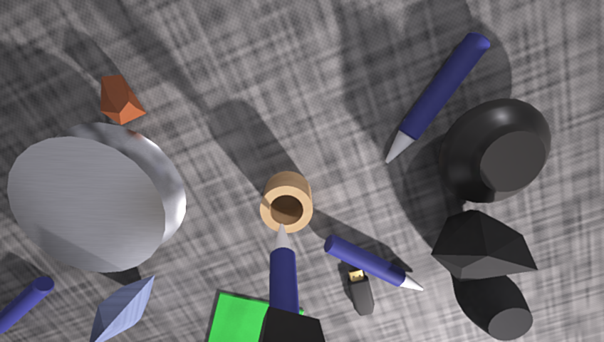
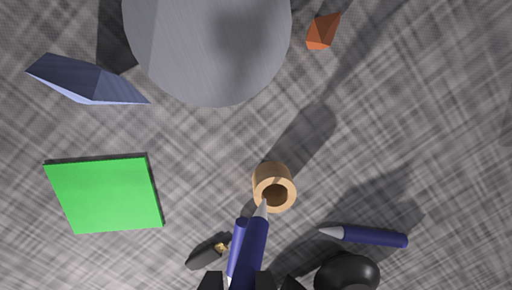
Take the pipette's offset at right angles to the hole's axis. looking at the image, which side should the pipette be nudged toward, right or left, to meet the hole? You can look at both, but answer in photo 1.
right
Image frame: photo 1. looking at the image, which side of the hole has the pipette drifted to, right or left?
left
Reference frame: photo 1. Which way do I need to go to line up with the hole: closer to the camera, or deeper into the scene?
Closer to the camera.
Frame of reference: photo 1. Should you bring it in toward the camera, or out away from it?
In toward the camera
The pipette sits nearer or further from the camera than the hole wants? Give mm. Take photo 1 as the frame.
Further, 6.1 mm.
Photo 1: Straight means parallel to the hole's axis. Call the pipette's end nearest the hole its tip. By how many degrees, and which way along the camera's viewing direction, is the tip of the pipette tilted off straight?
17° toward the camera
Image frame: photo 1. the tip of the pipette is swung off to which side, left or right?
left
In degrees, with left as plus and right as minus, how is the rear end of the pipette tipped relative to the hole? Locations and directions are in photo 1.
-6°
